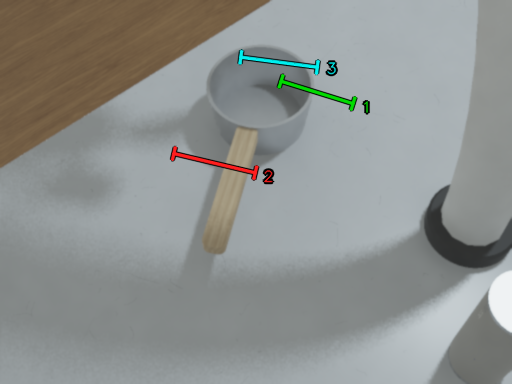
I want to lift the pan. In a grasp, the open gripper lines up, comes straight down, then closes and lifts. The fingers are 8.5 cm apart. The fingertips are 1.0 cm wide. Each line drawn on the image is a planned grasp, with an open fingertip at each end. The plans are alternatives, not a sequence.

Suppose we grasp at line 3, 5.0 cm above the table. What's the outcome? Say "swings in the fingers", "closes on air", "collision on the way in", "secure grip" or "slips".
collision on the way in

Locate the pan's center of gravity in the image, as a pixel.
(258, 113)

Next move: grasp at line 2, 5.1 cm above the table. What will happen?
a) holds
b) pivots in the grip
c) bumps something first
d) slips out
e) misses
b
